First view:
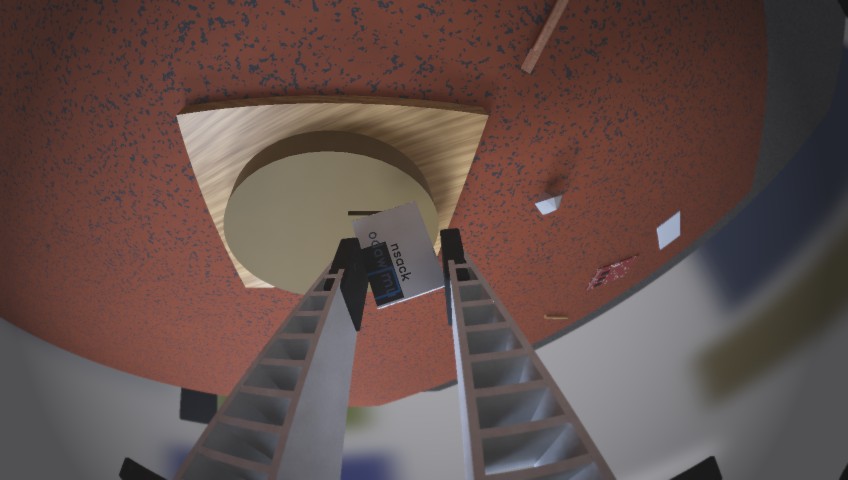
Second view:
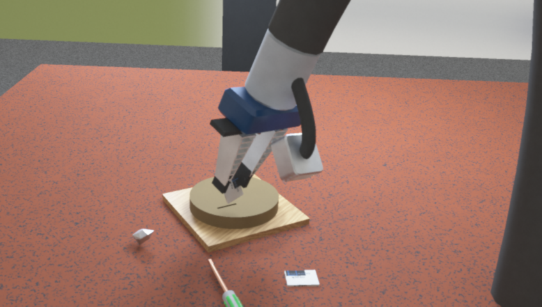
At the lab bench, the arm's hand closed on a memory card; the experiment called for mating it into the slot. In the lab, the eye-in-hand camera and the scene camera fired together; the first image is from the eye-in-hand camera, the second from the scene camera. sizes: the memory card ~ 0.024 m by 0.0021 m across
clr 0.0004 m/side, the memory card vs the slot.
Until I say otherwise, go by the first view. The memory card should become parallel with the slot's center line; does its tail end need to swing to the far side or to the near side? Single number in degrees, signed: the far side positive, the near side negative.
-20
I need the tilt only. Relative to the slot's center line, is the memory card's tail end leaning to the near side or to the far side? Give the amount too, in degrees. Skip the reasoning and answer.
far side, 20°
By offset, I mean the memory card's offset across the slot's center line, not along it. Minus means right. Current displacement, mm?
-3.1 mm
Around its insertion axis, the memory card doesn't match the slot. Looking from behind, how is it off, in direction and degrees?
Counter-clockwise by 15°
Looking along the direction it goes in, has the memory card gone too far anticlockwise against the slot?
Yes
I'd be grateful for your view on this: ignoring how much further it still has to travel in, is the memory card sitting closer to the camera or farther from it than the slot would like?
closer
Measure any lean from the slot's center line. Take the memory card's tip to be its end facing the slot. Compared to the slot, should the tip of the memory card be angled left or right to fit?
Right.
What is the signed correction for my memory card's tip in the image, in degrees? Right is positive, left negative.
10°
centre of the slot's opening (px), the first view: (376, 213)
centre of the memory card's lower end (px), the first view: (383, 211)
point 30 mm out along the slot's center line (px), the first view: (382, 269)
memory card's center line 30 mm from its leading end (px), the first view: (410, 291)
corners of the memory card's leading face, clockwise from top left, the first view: (351, 221), (415, 200), (415, 203), (352, 223)
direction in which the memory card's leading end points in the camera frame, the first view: [-0.33, -0.90, 0.29]
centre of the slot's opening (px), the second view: (226, 206)
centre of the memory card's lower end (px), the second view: (235, 199)
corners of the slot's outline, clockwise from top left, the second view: (216, 207), (235, 203), (237, 204), (217, 208)
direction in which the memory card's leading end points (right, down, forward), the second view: [0.30, 0.92, 0.26]
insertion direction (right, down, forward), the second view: [-0.05, 0.91, 0.40]
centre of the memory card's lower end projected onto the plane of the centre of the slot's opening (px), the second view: (235, 213)
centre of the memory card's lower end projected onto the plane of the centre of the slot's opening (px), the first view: (379, 178)
